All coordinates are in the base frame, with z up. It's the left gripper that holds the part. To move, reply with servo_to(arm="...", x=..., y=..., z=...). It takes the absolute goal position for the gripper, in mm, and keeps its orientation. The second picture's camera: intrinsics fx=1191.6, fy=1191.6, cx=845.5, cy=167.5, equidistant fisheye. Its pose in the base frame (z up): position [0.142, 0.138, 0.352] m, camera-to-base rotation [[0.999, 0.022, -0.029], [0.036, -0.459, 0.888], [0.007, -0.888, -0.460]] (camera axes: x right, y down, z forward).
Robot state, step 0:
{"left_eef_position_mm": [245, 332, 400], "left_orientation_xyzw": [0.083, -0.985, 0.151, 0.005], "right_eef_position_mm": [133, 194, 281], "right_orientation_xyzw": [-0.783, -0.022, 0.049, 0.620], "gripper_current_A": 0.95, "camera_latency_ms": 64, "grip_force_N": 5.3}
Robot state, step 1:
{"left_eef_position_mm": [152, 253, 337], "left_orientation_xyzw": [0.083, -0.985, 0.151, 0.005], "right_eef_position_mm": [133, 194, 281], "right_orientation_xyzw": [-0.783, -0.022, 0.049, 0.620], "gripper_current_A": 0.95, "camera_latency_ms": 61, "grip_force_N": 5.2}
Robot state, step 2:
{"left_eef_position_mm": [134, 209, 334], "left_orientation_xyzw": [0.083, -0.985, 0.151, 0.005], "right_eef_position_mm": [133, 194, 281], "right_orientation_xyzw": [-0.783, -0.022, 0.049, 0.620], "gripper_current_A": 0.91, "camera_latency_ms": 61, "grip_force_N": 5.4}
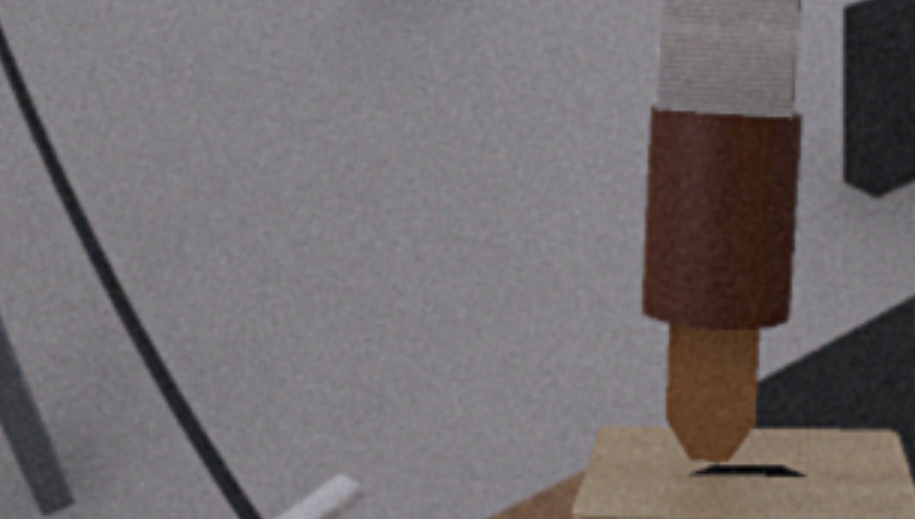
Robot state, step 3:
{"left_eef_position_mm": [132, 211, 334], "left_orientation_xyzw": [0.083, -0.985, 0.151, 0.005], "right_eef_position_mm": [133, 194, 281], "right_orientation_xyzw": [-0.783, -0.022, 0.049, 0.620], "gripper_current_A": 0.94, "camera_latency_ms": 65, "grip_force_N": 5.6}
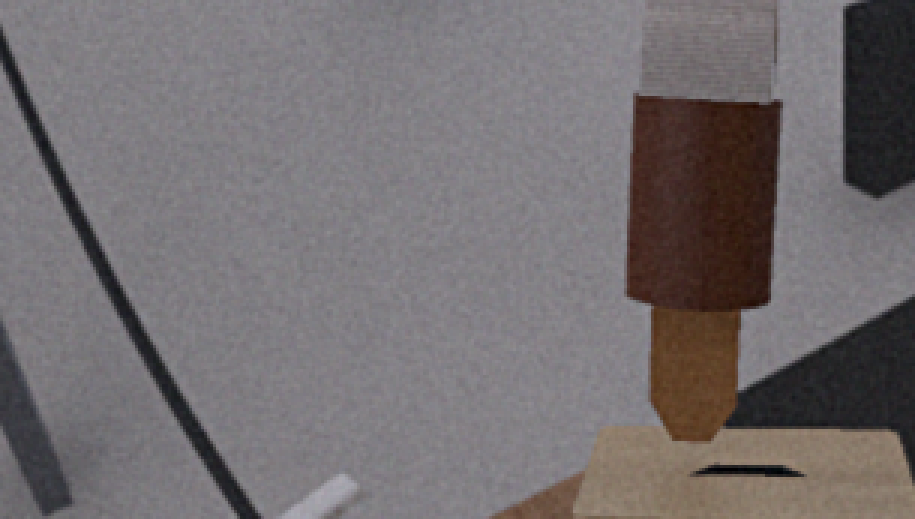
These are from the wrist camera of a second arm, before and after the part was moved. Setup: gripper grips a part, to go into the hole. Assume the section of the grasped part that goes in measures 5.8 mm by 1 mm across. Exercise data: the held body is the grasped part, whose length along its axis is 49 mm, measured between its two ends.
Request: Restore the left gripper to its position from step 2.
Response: servo_to(arm="left", x=134, y=209, z=334)

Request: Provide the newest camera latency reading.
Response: 65 ms
